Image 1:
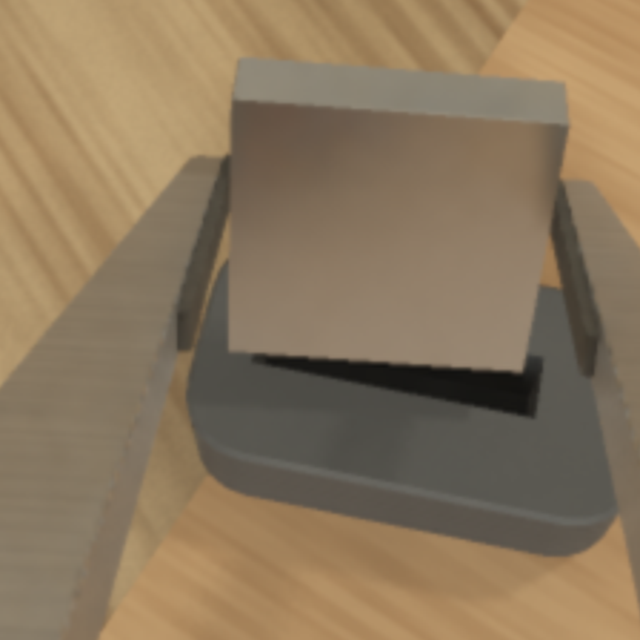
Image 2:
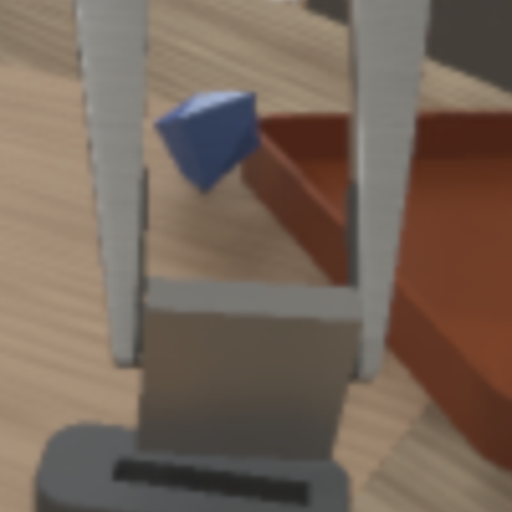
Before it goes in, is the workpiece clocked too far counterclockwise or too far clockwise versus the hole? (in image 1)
counterclockwise

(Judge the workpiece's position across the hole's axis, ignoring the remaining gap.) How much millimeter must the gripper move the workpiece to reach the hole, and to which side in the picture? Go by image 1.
2.7 mm to the right

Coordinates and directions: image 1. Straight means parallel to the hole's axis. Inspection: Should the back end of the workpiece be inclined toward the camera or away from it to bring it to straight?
The back end should be inclined 21.8° toward the camera.

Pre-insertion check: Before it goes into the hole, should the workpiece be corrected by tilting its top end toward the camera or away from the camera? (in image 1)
Its top end should be tilted 21.8° toward the camera.

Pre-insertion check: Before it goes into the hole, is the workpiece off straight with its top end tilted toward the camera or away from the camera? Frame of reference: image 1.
Its top end is tilted 21.8° away from the camera.

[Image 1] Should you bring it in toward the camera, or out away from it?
Out away from it
